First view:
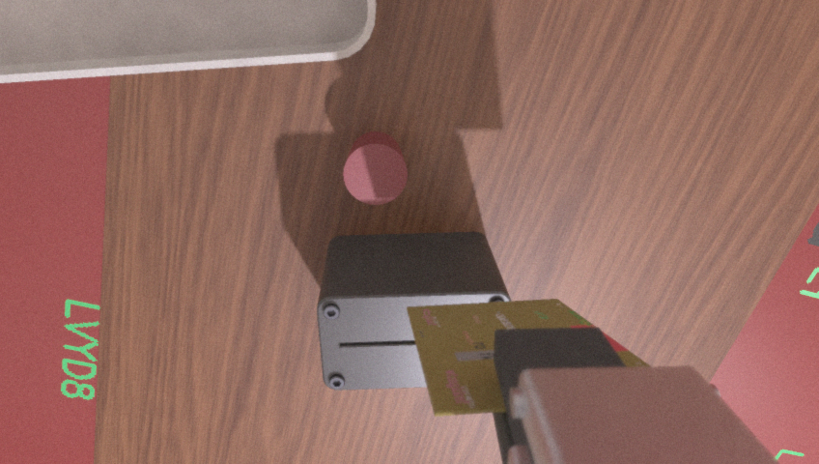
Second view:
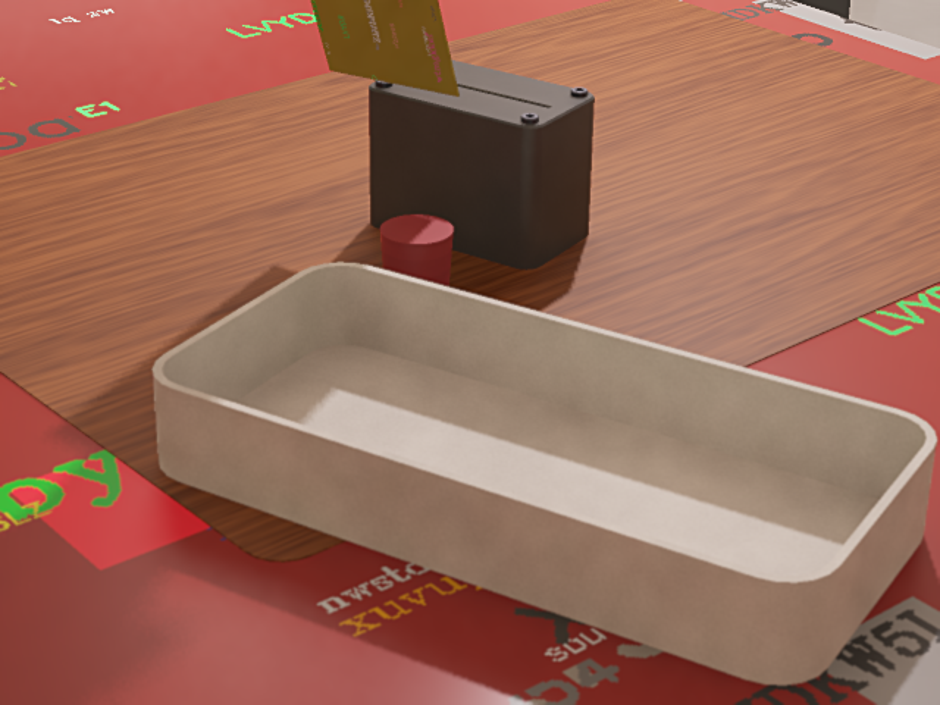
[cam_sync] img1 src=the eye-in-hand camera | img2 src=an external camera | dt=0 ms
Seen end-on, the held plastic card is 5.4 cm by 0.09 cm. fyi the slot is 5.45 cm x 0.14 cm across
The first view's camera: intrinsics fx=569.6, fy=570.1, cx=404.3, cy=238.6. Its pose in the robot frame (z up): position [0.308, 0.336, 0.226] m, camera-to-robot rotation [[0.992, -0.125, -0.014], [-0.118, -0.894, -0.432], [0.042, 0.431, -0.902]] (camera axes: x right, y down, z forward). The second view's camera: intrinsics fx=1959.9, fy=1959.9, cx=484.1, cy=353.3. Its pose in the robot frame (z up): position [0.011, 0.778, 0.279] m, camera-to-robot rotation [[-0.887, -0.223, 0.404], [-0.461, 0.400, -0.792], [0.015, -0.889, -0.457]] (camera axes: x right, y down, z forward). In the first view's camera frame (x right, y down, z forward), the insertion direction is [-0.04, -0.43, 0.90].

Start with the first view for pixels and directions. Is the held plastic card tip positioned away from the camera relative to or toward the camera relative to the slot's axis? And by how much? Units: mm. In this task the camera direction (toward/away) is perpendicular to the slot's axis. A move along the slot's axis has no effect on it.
toward, 13 mm
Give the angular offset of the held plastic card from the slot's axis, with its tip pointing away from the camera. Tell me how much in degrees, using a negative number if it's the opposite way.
17
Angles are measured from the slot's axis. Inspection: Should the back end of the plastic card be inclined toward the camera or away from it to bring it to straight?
The back end should be inclined 17° away from the camera.
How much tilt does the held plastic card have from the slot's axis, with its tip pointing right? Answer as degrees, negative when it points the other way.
-5
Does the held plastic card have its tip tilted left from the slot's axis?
yes
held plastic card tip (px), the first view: (482, 303)
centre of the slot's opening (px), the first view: (413, 342)
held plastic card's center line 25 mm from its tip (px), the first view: (498, 323)
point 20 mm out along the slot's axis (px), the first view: (416, 377)
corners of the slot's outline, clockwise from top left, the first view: (341, 343), (483, 338), (483, 341), (342, 346)
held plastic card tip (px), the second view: (393, 83)
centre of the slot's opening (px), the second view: (481, 90)
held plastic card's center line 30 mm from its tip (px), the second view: (374, 8)
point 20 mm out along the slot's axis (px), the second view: (482, 34)
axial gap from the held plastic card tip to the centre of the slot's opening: 3 mm
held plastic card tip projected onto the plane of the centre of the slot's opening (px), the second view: (393, 90)
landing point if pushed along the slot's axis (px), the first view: (481, 299)
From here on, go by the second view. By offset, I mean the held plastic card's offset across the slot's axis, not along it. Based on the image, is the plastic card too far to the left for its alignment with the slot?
Yes
